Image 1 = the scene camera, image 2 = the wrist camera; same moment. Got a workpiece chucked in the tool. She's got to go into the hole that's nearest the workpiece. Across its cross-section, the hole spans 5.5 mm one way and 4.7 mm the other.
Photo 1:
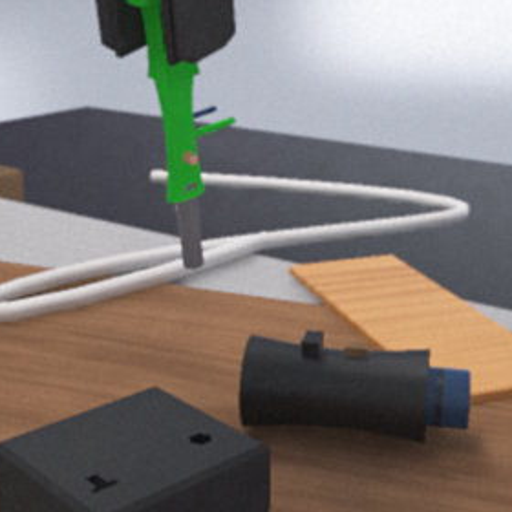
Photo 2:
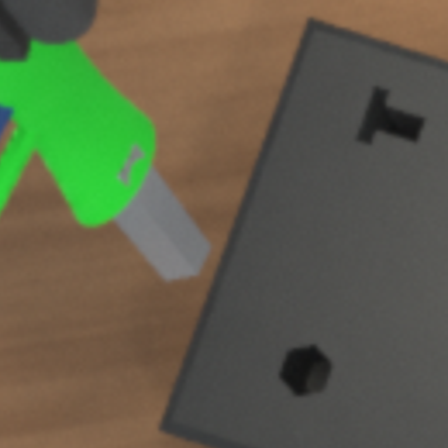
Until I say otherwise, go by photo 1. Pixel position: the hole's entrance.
(200, 438)

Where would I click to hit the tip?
(193, 263)

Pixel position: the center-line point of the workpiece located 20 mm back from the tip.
(184, 175)

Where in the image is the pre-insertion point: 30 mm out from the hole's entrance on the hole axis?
(199, 311)

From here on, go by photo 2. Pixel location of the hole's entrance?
(305, 370)

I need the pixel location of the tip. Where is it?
(180, 253)

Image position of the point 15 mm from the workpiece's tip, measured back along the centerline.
(117, 173)

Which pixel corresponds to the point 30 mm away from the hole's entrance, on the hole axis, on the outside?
(243, 342)

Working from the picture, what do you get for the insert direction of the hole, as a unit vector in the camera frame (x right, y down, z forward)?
[-0.04, 0.16, 0.99]

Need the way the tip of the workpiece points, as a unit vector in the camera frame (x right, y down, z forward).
[0.01, 0.37, 0.93]

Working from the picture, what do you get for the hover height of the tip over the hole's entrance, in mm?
42.7

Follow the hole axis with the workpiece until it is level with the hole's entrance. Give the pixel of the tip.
(284, 315)

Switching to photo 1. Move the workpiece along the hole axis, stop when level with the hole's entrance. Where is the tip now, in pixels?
(195, 452)

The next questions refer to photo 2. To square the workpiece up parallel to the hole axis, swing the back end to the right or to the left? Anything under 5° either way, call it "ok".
ok

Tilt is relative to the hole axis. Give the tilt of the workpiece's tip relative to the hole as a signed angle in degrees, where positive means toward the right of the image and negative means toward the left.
+3°

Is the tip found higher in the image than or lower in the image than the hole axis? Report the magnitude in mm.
5.5 mm higher

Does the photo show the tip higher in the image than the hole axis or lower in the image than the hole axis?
higher

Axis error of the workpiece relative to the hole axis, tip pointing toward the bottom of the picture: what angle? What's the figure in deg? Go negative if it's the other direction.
13

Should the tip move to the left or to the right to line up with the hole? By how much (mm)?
2.3 mm right

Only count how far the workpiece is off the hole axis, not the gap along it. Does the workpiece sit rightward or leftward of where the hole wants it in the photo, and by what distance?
Leftward, 2.3 mm

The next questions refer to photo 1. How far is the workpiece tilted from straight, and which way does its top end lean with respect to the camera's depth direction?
12 degrees, top end toward the camera

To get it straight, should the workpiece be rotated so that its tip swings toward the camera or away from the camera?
Toward the camera
